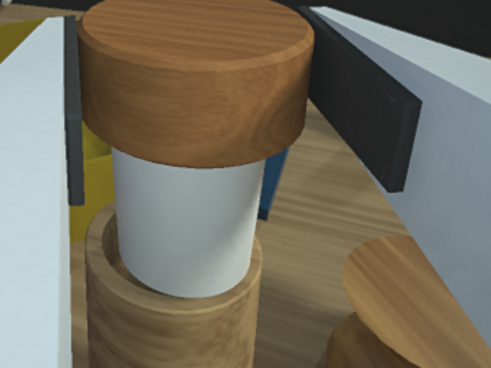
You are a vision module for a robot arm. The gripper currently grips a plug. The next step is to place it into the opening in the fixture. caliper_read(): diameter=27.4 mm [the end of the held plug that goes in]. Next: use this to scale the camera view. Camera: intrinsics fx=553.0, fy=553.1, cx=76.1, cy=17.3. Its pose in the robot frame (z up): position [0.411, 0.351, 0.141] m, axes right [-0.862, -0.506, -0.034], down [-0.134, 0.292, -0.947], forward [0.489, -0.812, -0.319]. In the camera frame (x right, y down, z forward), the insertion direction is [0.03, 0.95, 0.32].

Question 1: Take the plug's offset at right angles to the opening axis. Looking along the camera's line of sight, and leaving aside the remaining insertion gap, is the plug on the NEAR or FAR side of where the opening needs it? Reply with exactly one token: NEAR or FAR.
NEAR
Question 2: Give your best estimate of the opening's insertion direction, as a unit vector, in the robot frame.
[0.00, 0.00, -1.00]
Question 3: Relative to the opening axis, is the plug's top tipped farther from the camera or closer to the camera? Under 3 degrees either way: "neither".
neither
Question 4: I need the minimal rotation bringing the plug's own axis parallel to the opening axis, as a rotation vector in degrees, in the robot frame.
[0, 0, 0]
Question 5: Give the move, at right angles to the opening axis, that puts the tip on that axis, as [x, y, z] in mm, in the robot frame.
[3.5, -2.8, 0.0]
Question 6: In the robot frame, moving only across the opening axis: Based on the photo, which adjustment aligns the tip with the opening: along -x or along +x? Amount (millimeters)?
+x, 4 mm
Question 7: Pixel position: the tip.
(183, 246)
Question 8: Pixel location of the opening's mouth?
(171, 240)
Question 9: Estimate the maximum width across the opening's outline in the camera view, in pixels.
143 px
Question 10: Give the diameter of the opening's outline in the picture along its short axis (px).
97 px
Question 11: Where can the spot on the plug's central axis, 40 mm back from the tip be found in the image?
(189, 55)
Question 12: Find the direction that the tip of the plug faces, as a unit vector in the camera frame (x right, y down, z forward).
[0.03, 0.95, 0.32]
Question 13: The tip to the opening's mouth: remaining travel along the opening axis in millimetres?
2 mm
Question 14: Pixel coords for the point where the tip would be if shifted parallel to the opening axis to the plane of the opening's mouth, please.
(182, 255)
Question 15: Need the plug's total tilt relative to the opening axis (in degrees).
0 degrees
